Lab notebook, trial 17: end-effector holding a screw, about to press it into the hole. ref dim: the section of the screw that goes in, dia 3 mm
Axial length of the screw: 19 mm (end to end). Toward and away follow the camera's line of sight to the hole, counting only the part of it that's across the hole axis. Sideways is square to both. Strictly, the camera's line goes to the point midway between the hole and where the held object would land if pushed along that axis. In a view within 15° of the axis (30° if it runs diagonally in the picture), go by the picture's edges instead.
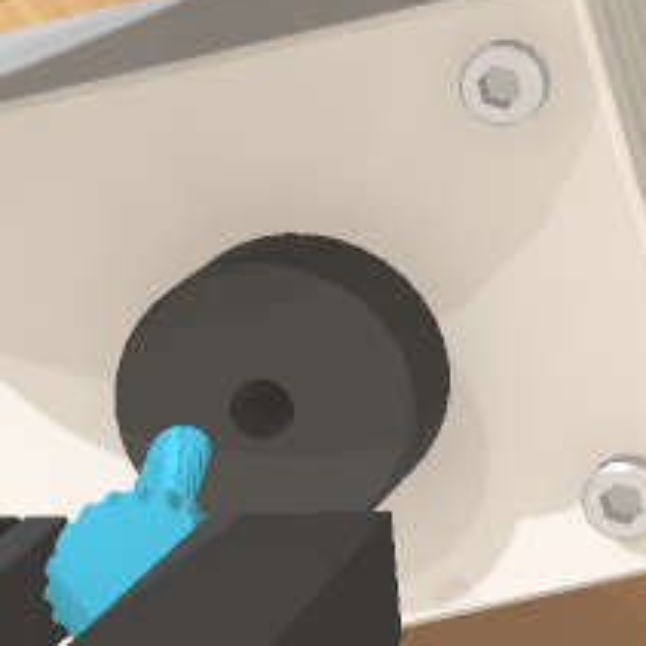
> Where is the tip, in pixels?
[180, 451]

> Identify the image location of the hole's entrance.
[261, 409]

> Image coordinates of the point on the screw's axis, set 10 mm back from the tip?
[155, 513]

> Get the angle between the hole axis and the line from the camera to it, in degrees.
33°

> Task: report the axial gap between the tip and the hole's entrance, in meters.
0.011 m

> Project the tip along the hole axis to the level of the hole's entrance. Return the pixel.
[276, 371]

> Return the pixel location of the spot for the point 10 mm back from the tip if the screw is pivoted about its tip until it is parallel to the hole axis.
[79, 536]

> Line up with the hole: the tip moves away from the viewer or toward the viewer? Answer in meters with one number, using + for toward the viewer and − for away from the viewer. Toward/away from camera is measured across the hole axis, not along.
-0.002

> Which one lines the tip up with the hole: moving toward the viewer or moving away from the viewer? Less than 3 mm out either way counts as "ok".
ok

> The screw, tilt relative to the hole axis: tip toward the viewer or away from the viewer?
Away

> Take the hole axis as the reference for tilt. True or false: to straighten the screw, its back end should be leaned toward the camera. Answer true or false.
false
